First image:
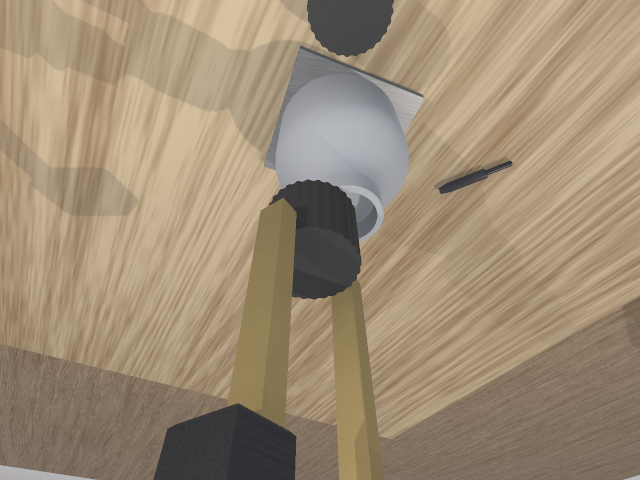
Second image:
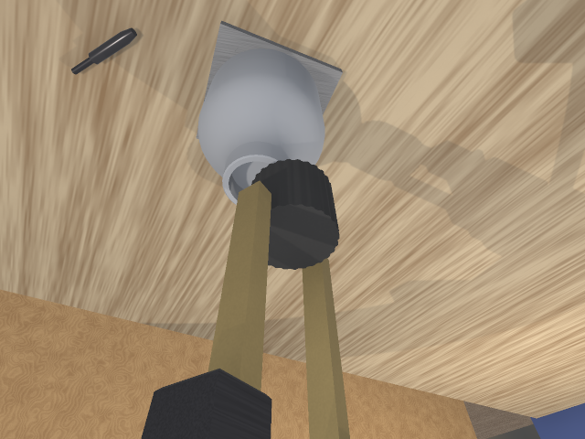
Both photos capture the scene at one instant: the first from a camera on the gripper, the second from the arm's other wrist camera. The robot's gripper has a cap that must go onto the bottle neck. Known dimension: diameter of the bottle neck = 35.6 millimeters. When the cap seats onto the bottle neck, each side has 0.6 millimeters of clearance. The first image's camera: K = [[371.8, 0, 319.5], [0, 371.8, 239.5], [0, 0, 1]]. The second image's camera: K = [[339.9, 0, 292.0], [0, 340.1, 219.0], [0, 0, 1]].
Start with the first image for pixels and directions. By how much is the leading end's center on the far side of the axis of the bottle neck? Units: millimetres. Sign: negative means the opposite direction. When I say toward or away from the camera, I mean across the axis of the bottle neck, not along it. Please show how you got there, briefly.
The first image: leading end at (311, 217), bottle neck at (346, 218)
The second image: leading end at (291, 193), bottle neck at (258, 186)
Let g be the gap along the axis, d the offset away from the first image's camera, and s the offset to the right in the first image
s ≈ -16.3 mm
In the first image it looks -1.8 mm out along the axis: 0.62 g + 0.79 d + 0.06 s = -1.8
In the second image it looks 2.2 mm out along the axis: 0.61 g - 0.78 d + 0.13 s = 2.2
Solving: g = 2.9 mm, d = -3.3 mm
Final answer: -3.3
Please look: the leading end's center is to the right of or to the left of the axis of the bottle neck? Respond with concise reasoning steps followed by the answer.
Leading end at (311, 217), bottle neck at (346, 218)
Gap along the axis ≈ 2.8 mm
Pushed straight on, it lands at (311, 213)
Its miss has a component of 34.6 px to the left
Scale that way ≈ 2.12 px/mm
Offset = 34.6 / 2.12 = 16.3 mm
Final answer: Left
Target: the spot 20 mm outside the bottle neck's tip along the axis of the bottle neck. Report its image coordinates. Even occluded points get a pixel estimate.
(348, 246)
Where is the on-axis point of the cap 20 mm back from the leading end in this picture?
(310, 246)
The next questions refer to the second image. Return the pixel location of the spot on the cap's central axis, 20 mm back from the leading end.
(291, 221)
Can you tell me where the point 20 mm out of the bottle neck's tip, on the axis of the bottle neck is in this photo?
(255, 212)
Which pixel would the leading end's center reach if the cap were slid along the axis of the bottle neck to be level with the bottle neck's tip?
(290, 190)
